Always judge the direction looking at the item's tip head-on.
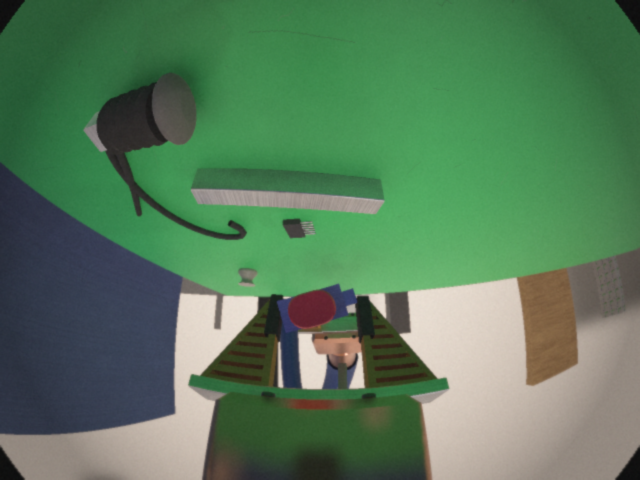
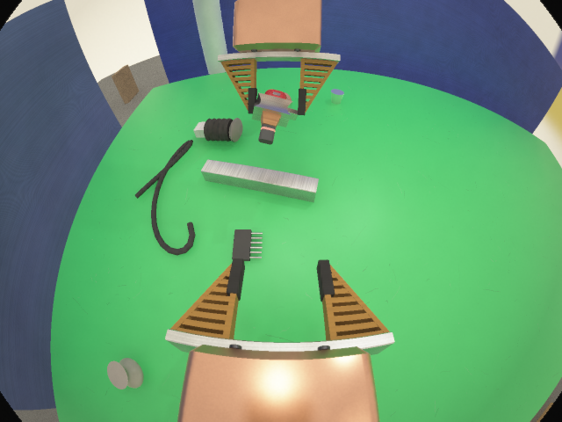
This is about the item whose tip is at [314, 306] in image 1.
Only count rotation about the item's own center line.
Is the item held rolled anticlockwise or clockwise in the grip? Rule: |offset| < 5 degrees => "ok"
clockwise
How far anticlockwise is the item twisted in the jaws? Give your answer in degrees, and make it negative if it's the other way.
-17
